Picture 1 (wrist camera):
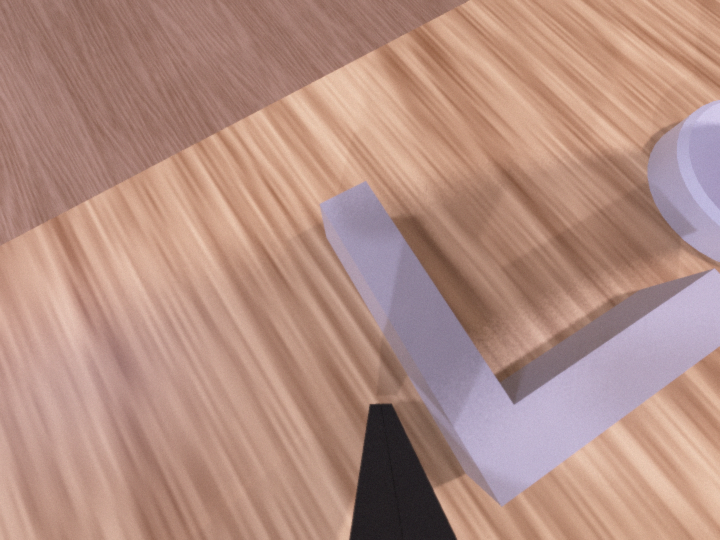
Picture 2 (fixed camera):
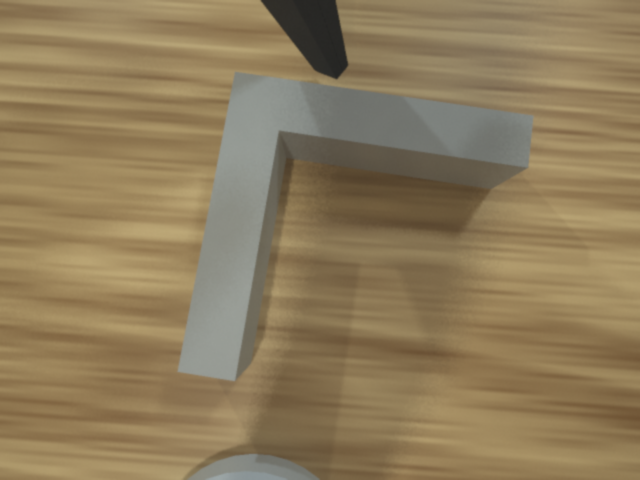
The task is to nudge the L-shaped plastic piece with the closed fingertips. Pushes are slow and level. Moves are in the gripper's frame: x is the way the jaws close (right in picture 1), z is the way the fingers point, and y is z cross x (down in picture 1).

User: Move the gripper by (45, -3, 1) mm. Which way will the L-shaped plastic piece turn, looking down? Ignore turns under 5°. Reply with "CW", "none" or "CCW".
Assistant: CCW

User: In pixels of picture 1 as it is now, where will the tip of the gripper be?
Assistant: (491, 407)

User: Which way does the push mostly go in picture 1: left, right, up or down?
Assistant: right

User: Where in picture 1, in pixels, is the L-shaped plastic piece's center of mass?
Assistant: (500, 342)

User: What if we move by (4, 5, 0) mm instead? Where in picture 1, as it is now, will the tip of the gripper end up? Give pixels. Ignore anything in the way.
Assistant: (389, 429)

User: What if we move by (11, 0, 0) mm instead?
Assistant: (409, 417)
